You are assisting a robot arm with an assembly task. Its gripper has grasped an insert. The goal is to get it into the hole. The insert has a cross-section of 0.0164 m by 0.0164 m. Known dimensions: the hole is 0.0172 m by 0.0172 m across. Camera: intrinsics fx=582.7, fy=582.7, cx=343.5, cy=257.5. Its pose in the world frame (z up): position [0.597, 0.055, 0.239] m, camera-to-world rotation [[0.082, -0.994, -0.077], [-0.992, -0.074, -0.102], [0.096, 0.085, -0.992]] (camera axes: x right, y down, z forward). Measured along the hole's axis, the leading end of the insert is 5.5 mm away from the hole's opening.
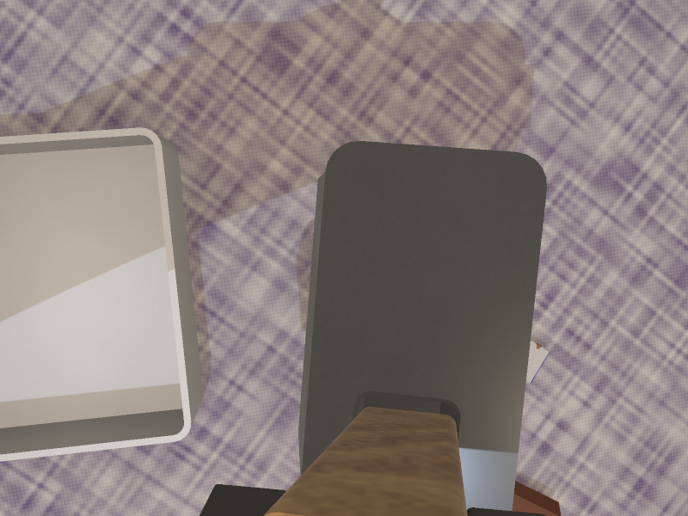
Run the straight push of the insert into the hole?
Not yet. Swing the insert's back end 4° right and 10° away from the camera, pivoting on its tip. Then guide it straight in.
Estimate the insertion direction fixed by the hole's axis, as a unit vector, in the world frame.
[0.00, -0.19, -0.98]
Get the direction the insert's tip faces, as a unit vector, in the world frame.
[-0.17, -0.27, -0.95]
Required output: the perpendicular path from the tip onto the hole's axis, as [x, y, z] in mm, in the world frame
[0.0, 0.2, 0.0]
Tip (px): [404, 459]
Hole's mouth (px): [403, 446]
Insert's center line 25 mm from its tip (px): [392, 504]
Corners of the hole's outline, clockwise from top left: [359, 395], [456, 405], [447, 499], [351, 487]
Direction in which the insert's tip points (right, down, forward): [0.17, 0.11, 0.98]
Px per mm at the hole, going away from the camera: 5.4
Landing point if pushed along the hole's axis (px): [404, 447]
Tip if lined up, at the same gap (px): [403, 459]
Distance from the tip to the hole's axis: 0.2 mm
